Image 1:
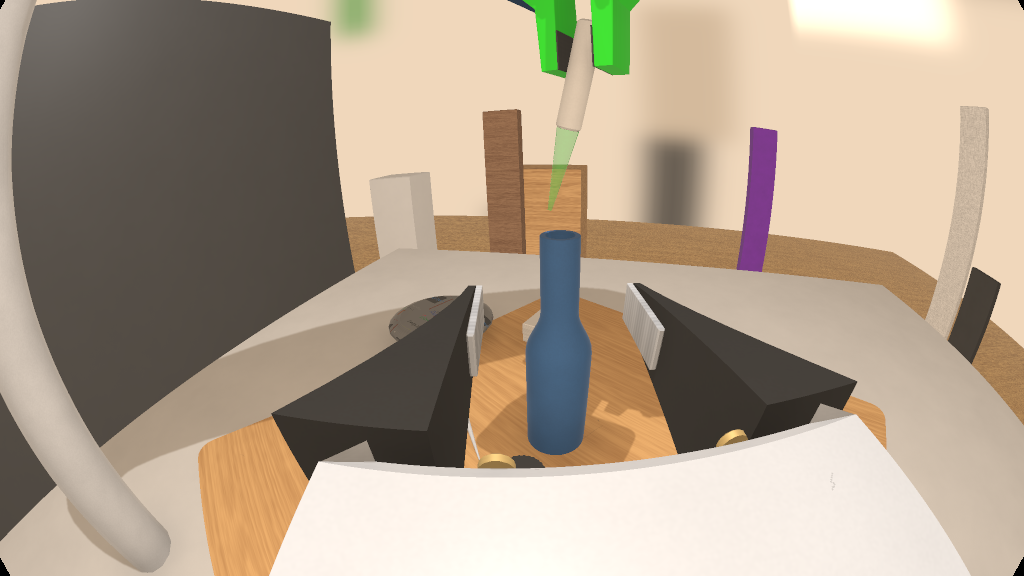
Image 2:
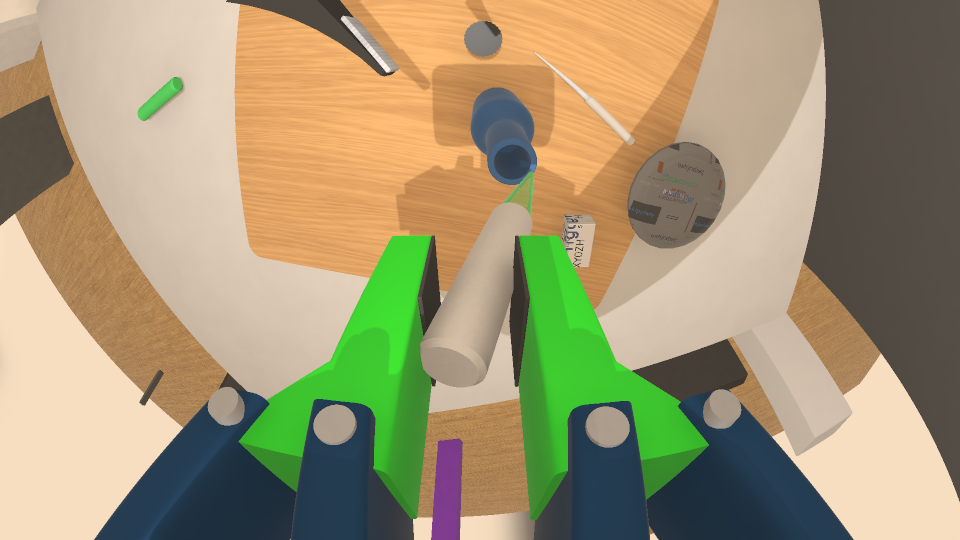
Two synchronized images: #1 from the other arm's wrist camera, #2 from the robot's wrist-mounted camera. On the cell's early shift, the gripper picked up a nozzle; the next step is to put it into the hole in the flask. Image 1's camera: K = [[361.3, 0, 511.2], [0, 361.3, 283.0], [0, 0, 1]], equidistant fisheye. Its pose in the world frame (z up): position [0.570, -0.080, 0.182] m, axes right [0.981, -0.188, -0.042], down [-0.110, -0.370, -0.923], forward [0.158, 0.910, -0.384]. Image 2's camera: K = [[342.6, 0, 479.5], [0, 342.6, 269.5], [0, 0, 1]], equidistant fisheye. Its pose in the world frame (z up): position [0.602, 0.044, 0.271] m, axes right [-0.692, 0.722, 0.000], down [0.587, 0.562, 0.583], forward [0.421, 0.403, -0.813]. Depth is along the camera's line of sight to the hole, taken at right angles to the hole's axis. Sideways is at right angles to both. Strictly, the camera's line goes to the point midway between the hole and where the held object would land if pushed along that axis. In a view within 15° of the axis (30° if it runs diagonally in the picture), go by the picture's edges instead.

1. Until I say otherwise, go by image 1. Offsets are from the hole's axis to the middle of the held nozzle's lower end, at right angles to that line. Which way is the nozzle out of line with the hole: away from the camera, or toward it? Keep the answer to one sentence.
It is out of line away from the camera.
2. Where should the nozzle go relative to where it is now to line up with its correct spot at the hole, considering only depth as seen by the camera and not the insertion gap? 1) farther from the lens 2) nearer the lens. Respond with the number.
2
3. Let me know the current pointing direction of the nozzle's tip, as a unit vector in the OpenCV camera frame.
[-0.17, 0.84, 0.52]
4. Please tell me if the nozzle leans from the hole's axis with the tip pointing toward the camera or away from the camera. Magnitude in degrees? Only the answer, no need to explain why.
away, 7.8 deg
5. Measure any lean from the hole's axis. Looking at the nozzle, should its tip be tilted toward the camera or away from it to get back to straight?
toward
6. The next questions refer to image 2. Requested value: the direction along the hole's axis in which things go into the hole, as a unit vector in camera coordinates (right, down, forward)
[0.00, -0.58, 0.81]
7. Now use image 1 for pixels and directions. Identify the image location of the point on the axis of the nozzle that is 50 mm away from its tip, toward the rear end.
(572, 110)
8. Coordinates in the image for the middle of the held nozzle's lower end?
(549, 210)
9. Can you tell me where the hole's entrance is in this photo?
(560, 234)
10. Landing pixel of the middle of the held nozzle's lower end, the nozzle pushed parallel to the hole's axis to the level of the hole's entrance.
(550, 232)
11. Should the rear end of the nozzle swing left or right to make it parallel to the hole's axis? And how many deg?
left, 13.1 deg
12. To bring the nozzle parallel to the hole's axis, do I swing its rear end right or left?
left
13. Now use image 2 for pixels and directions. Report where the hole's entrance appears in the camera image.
(512, 162)
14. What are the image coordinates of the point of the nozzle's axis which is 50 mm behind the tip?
(505, 236)
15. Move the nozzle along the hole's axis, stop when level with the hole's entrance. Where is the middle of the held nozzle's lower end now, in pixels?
(527, 164)
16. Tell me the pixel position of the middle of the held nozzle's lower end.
(531, 174)
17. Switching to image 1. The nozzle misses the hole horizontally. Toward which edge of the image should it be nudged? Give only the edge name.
right
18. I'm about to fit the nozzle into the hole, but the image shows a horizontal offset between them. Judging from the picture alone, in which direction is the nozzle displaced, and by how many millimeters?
Left, 5 mm.
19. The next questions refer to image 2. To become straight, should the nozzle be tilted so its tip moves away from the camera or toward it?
It should be tilted so its tip moves toward the camera.
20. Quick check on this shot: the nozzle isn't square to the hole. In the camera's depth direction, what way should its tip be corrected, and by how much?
Toward the camera, 5.8°
